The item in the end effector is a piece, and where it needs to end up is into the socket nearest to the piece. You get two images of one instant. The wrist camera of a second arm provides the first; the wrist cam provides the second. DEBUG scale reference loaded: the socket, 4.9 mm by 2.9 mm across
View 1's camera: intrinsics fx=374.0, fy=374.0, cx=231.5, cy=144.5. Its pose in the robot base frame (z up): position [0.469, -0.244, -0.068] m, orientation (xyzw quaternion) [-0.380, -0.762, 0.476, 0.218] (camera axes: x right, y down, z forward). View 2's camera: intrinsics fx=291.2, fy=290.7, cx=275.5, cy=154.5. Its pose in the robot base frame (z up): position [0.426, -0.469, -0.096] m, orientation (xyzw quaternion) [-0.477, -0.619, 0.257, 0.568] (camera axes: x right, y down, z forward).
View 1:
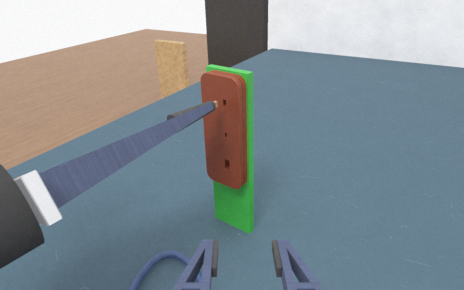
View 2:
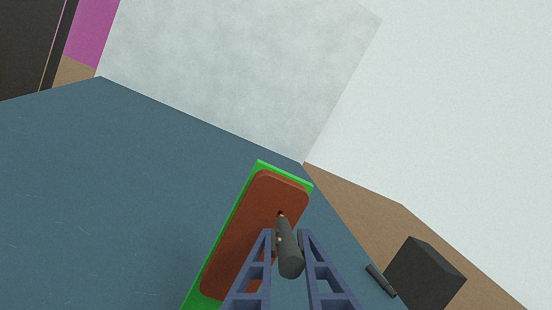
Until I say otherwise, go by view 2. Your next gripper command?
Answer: Shift the piece 1.9 mm farther from the camera. Then slide it straight in.
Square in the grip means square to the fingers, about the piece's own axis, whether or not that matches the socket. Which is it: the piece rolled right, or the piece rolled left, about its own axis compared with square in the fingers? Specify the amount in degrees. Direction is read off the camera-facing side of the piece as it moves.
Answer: Hard to tell from this view: somewhere between 1 degree right and 39 degrees right. I'd look again from closer, or from another side.
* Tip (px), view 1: (216, 103)
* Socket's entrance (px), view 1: (224, 102)
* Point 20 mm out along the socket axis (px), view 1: (206, 111)
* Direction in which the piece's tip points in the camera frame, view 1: [0.61, -0.37, 0.70]
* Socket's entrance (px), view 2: (279, 213)
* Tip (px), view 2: (280, 217)
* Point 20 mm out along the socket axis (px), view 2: (283, 231)
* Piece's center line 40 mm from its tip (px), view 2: (290, 261)
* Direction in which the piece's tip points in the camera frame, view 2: [-0.10, -0.30, 0.95]
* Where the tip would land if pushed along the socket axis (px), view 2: (278, 211)
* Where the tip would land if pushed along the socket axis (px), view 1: (223, 100)
